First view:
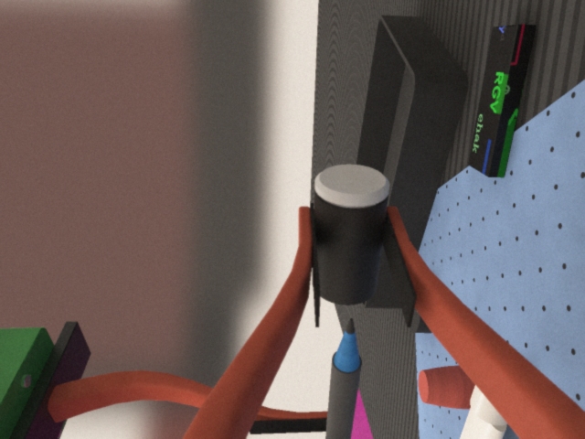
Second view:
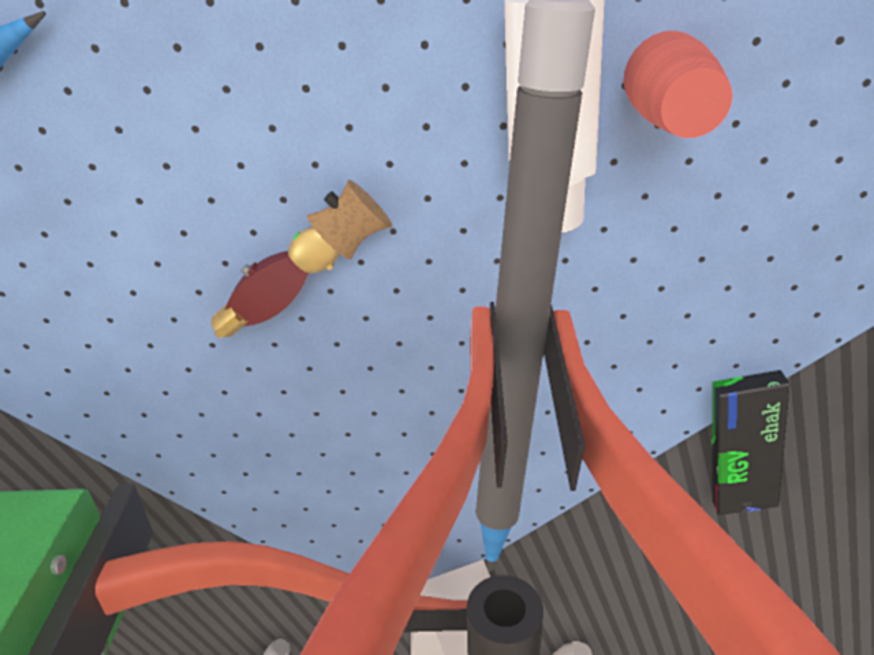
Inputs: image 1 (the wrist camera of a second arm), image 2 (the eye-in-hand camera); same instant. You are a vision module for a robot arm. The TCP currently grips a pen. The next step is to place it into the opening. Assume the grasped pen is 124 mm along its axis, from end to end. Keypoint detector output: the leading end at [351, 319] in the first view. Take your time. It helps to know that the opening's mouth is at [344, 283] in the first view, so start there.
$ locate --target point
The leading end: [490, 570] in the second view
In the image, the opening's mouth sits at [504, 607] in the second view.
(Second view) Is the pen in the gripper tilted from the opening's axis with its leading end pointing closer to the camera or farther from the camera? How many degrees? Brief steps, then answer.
If it were straight, the pen would be seen about 37° from end-on
It's seen about 38° from end-on
Its back end leans 38 - 37 = 1° farther from the camera, so its leading end points closer to the camera
=> closer, 1 degree
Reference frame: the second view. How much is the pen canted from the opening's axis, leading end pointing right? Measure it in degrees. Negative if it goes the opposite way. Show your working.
Leading end at [490, 570]
50 mm back along its center line: [510, 409]
If it were straight, that would be at [491, 410]
The difference has a component of 18.3 px right
At about 5.02 px/mm, that's 18.3 / 5.02 = 3.6 mm
Its back end leans asin(3.6 / 50) = 4° that way, so its leading end points left
=> -4
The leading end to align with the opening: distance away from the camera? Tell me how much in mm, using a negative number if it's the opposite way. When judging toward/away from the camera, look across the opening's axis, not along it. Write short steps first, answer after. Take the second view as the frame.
The second view: leading end at [490, 570], opening at [504, 607]
The first view: leading end at [351, 319], opening at [344, 283]
Let g be the gap along the axis, d the offset away from the second view's camera, and s the offset to the right in the second view
s ≈ -3.7 mm
In the second view it looks 8.1 mm out along the axis: 0.56 g + 0.83 d + 0.02 s = 8.1
In the first view it looks 10.7 mm out along the axis: 0.77 g - 0.16 d - 0.62 s = 10.7
Solving: g = 11.4 mm, d = 2.2 mm
=> -2.2
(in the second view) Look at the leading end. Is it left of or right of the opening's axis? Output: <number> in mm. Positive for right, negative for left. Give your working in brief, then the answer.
Leading end at [490, 570], opening at [504, 607]
Gap along the axis ≈ 11.3 mm
Pushed straight in, it lands at [489, 598]
Its miss has a component of 15.1 px left
Scale that way ≈ 4.05 px/mm
Offset = 15.1 / 4.05 = 3.7 mm
=> -3.7
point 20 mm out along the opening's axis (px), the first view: [340, 331]
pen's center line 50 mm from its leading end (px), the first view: [341, 411]
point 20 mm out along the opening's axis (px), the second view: [506, 554]
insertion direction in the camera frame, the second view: [0.04, 0.84, 0.54]
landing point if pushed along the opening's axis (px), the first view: [354, 290]
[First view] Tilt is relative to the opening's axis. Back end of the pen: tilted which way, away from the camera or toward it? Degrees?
Away from the camera, 4°
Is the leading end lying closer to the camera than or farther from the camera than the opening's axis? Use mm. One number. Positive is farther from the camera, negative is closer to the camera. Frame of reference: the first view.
-3.0
